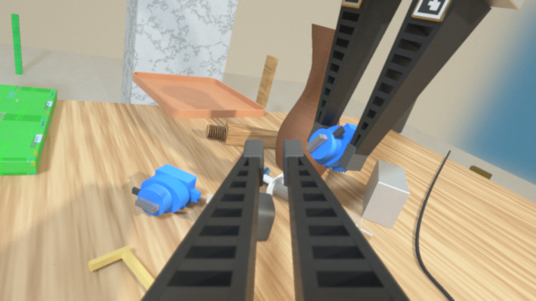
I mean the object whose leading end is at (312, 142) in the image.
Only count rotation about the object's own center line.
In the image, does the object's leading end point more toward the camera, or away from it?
Toward
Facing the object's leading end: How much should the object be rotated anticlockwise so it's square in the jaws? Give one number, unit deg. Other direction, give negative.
+27.8
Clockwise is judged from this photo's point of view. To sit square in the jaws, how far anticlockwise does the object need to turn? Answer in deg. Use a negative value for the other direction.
+27.8
